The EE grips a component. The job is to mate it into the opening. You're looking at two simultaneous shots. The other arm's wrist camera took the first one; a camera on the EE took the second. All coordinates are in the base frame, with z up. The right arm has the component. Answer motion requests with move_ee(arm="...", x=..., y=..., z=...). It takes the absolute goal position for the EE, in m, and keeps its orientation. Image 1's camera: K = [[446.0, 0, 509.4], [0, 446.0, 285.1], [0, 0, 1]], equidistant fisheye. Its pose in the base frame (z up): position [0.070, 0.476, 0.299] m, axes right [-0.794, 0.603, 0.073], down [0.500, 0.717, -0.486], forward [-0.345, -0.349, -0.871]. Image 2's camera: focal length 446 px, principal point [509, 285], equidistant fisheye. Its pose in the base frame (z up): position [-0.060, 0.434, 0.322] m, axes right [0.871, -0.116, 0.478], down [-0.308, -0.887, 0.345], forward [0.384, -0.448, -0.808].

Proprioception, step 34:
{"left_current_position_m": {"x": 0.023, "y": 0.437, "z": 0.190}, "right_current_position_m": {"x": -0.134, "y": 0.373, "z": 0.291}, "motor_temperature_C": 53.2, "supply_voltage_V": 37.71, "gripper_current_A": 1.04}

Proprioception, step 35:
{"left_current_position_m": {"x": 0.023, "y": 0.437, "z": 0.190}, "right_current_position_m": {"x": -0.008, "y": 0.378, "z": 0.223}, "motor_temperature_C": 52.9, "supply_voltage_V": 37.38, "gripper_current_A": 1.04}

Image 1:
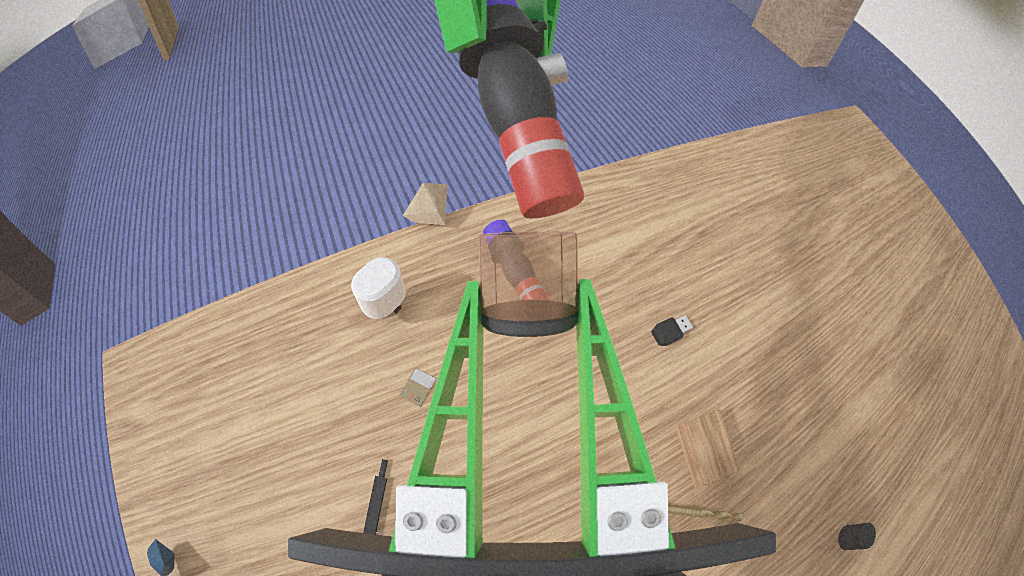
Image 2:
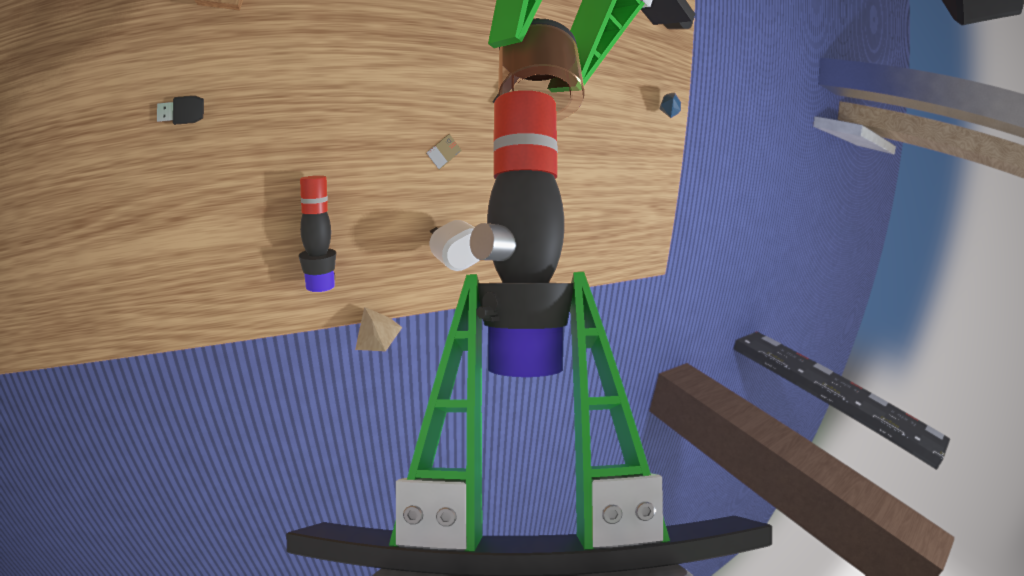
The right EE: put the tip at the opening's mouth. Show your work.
Now at {"x": -0.008, "y": 0.378, "z": 0.223}
Move by {"x": 0.009, "y": 0.001, "z": -0.005}
x: -0.008 + 0.009 = 0.001
y: 0.378 + 0.001 = 0.379
z: 0.223 - 0.005 = 0.218
So: move_ee(arm="right", x=0.001, y=0.379, z=0.218)

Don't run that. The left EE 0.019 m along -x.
move_ee(arm="left", x=0.004, y=0.437, z=0.190)

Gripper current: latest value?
1.04 A
